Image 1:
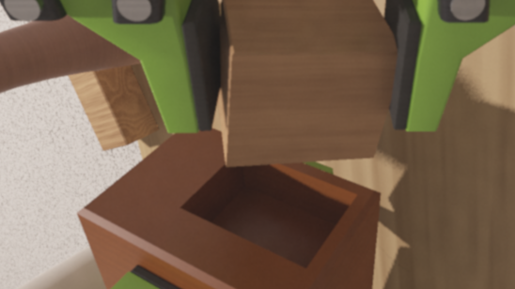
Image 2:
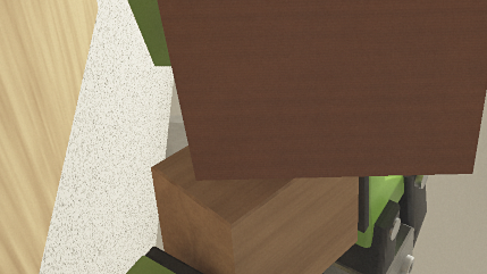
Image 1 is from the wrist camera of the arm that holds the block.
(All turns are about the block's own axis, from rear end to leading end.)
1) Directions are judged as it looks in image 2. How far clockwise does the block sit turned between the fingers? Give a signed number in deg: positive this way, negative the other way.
+11
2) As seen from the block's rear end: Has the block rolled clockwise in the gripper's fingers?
No
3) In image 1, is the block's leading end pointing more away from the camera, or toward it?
Away
